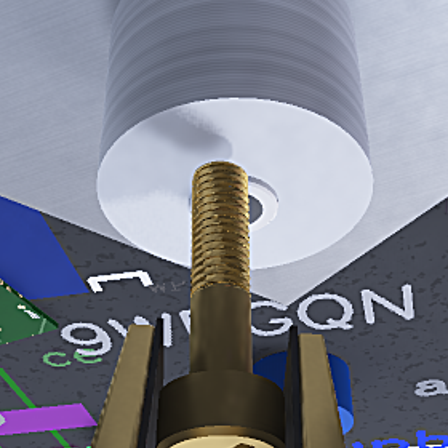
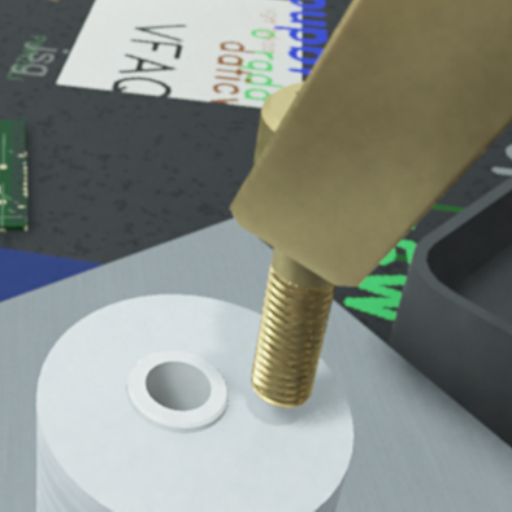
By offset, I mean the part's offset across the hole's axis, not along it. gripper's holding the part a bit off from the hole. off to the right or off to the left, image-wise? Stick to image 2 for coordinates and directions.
to the right
